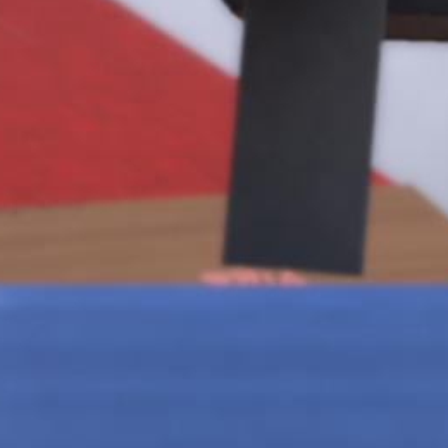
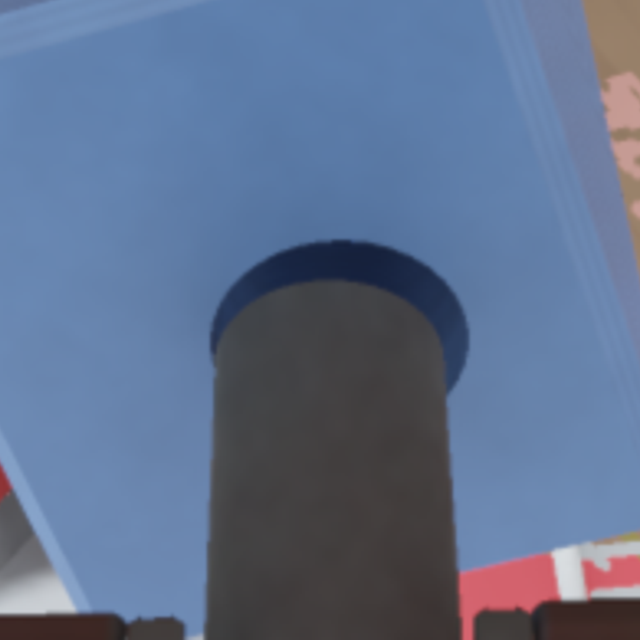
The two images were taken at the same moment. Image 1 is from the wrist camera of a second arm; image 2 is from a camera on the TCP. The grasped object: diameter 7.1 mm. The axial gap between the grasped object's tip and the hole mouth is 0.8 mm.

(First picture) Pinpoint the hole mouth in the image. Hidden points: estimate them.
(292,288)
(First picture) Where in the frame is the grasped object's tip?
(291,271)
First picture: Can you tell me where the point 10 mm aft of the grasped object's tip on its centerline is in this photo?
(309,70)
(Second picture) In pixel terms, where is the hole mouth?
(339,343)
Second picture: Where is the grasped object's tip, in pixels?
(329,363)
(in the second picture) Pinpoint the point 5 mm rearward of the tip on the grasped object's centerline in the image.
(331,491)
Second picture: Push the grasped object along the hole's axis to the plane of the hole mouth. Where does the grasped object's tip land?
(328,345)
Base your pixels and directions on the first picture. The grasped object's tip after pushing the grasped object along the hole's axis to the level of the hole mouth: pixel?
(291,288)
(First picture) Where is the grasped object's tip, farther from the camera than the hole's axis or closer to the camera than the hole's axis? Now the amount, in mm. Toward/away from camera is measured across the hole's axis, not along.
0 mm
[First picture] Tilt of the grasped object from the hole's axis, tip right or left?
left
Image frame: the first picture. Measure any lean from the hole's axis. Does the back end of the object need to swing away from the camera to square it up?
Yes
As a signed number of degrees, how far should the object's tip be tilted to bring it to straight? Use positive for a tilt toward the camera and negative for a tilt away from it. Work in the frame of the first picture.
+2°
